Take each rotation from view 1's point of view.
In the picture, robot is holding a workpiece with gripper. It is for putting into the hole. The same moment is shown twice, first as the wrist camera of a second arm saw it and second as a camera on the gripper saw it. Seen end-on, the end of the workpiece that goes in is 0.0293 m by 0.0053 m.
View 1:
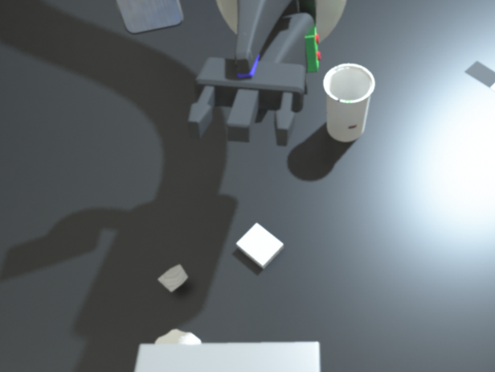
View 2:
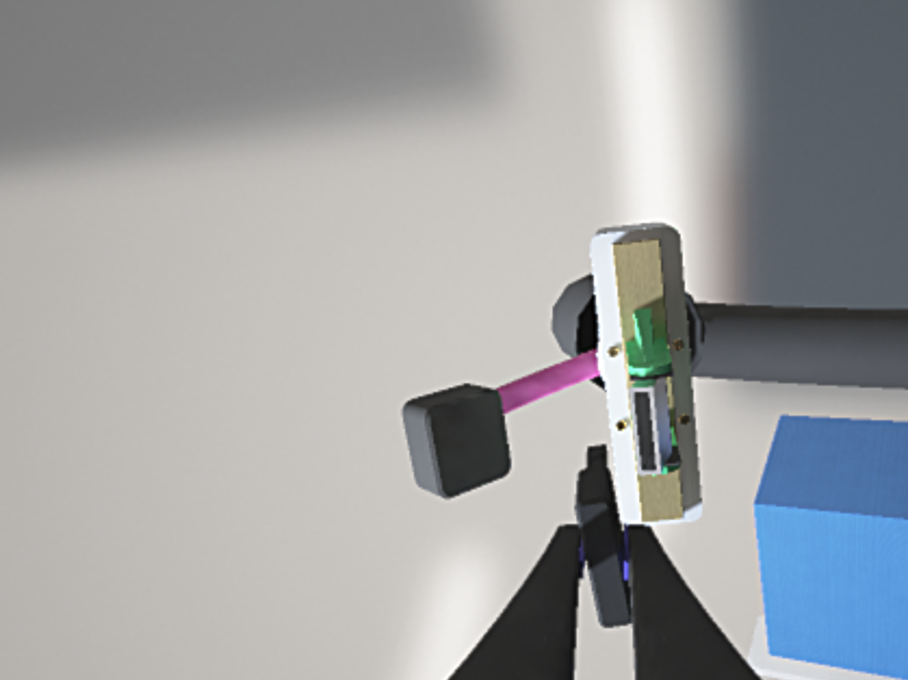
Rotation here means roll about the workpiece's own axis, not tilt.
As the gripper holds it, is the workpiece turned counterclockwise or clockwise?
clockwise
